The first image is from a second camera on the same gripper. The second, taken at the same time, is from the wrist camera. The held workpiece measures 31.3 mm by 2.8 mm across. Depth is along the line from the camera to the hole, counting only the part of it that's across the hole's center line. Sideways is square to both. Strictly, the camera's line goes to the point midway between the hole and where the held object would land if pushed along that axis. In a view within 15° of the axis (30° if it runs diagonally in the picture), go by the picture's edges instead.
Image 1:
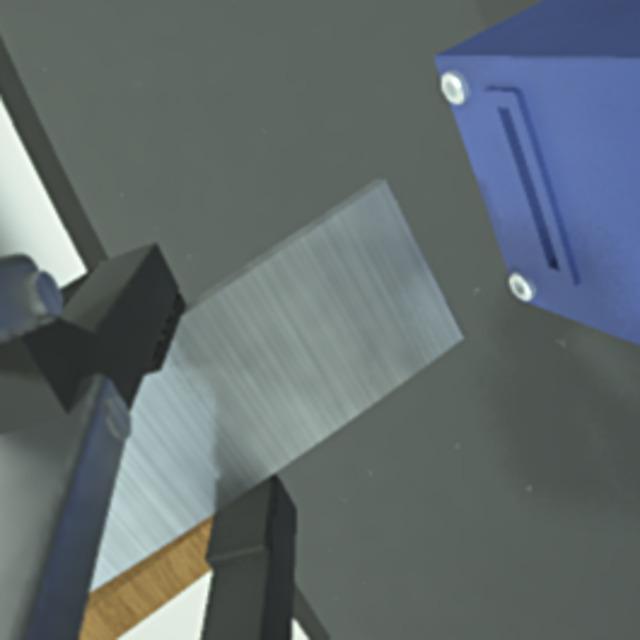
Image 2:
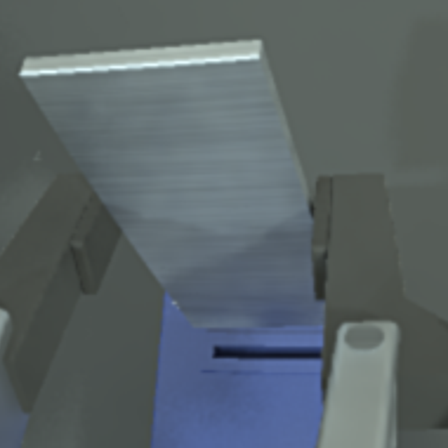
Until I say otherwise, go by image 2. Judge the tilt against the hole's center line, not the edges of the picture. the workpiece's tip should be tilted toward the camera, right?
no
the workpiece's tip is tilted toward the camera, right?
yes
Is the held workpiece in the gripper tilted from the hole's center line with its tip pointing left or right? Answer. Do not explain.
right
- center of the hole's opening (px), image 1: [530, 191]
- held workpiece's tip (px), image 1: [423, 260]
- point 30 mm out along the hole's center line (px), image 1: [392, 280]
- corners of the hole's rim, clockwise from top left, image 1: [496, 107], [508, 108], [560, 271], [548, 267]
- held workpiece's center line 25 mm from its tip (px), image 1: [295, 350]
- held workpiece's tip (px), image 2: [270, 321]
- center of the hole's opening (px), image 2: [282, 352]
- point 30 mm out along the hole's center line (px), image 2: [266, 310]
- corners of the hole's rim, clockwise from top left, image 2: [213, 344], [354, 345], [354, 359], [212, 358]
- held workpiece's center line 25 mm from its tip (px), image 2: [240, 266]
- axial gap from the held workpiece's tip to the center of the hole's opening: 0.0238 m
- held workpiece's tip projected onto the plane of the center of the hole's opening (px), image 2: [283, 353]
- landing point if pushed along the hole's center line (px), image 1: [530, 191]
